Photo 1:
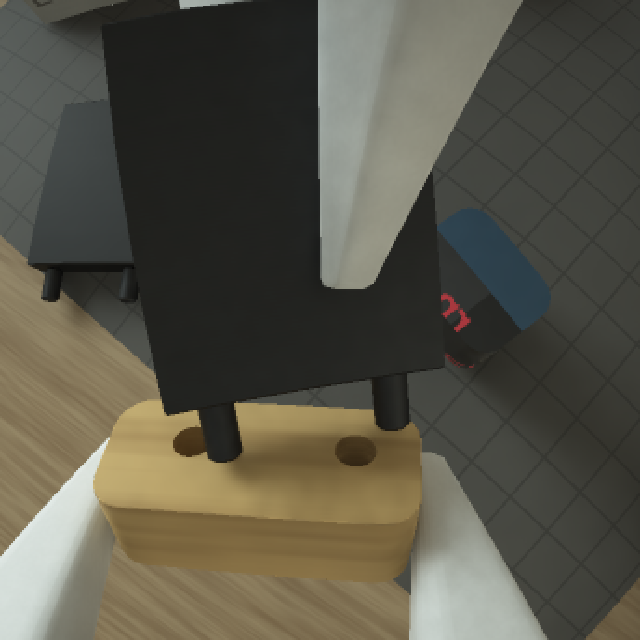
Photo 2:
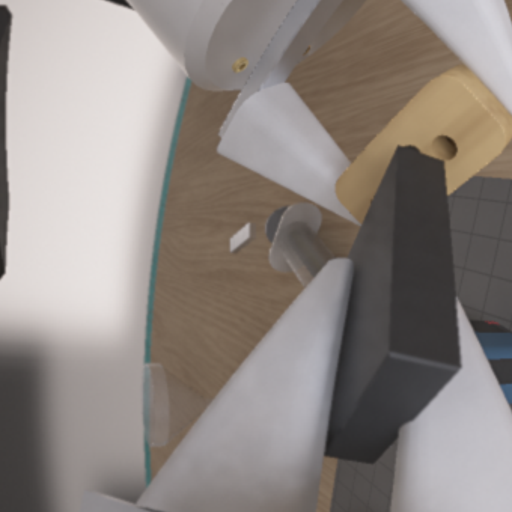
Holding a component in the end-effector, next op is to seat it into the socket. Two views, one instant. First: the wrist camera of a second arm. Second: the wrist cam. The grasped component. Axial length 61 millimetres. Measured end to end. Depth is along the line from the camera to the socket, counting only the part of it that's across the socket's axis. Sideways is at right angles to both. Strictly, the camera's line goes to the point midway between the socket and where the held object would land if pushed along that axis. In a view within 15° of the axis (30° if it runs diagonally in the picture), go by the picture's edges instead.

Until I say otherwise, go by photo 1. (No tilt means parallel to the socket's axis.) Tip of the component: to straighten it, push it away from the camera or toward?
Away
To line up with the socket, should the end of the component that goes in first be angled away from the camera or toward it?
away
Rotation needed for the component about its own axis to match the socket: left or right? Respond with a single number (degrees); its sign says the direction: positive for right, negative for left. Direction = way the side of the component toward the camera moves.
-17
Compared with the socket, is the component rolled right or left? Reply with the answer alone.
right
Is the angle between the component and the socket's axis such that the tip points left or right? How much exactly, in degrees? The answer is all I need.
right, 5 degrees
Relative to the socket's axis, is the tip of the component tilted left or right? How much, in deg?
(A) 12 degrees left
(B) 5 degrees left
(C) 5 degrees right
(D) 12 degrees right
C
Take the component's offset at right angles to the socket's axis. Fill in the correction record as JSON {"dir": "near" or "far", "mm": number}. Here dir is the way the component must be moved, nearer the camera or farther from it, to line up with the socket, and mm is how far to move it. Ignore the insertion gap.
{"dir": "far", "mm": 1.7}
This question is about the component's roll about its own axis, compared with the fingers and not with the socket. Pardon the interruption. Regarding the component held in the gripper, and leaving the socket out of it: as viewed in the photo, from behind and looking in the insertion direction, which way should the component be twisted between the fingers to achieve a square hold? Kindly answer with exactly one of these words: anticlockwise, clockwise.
anticlockwise
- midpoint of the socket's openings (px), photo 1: [272, 445]
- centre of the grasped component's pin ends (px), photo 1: [310, 440]
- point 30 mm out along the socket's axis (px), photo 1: [257, 271]
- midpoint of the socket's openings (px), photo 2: [410, 178]
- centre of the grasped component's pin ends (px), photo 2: [390, 193]
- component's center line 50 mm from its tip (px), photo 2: [381, 365]
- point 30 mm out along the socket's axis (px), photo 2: [349, 240]
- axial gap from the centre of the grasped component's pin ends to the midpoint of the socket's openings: 2.4 mm
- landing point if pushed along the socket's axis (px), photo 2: [394, 189]
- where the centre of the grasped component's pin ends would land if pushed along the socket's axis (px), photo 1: [310, 451]
